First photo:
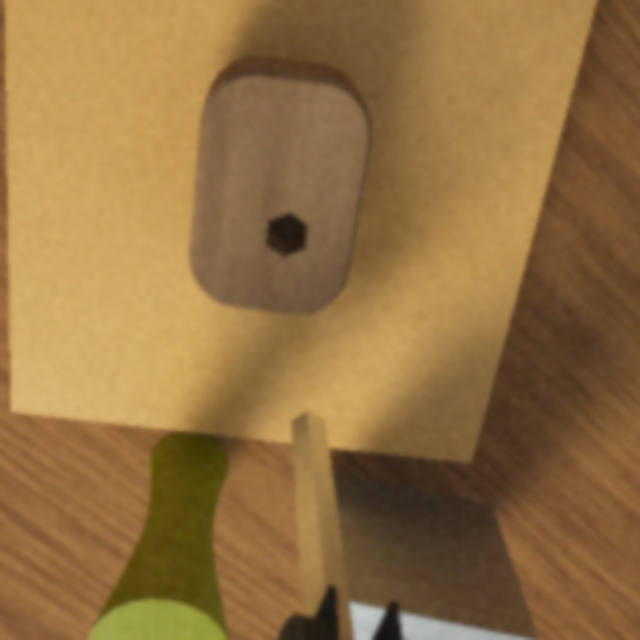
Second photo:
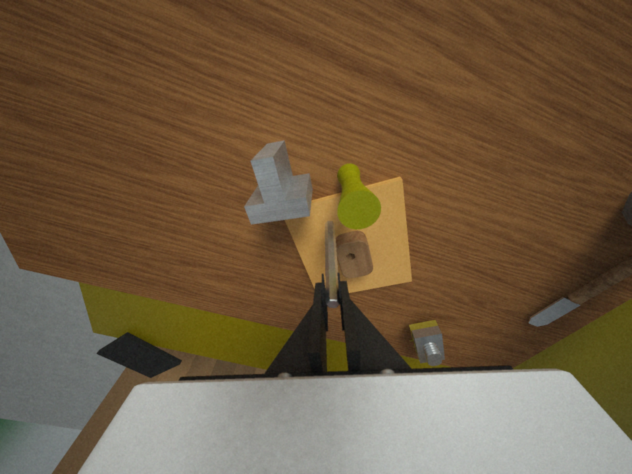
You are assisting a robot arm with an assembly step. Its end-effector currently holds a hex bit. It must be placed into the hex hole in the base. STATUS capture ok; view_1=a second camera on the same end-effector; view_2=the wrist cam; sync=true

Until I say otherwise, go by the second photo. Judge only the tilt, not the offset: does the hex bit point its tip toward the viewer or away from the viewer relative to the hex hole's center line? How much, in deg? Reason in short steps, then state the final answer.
If it were straight, the hex bit would be seen about 31° from end-on
It's seen about 33° from end-on
Its back end leans 33 - 31 = 2° away from the viewer, so its tip points toward the viewer
Answer: 2° toward
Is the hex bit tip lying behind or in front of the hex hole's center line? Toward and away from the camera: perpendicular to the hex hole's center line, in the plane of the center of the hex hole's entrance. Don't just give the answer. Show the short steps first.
The second photo: tip at (329, 224), hex hole at (350, 256)
The first photo: tip at (308, 427), hex hole at (287, 235)
Let g be the gap along the axis, d the offset away from the second photo's camera, and s the offset to the right in the second photo
s ≈ -14.3 mm
In the second photo it looks -27.8 mm out along the axis: 0.63 g + 0.77 d + 0.04 s = -27.8
In the first photo it looks 36.6 mm out along the axis: 0.3 g - 0.91 d - 0.29 s = 36.6
Solving: g = 0.3 mm, d = -35.6 mm
Answer: in front
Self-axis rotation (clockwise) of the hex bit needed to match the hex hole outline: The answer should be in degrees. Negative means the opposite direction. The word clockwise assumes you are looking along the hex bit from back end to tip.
12
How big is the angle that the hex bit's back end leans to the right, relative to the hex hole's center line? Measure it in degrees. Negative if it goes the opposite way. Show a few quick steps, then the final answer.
Tip at (329, 224)
50 mm back along its center line: (331, 268)
If it were straight, that would be at (331, 266)
The difference has a component of 0.5 px to the left
At about 1.65 px/mm, that's 0.5 / 1.65 = 0.3 mm
Its back end leans asin(0.3 / 50) = 0° that way
Answer: 0
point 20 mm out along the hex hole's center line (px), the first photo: (288, 275)
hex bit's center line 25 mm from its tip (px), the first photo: (314, 494)
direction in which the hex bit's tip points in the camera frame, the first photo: [-0.01, -0.47, 0.88]
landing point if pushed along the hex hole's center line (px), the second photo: (329, 223)
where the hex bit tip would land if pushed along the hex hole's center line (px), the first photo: (308, 426)
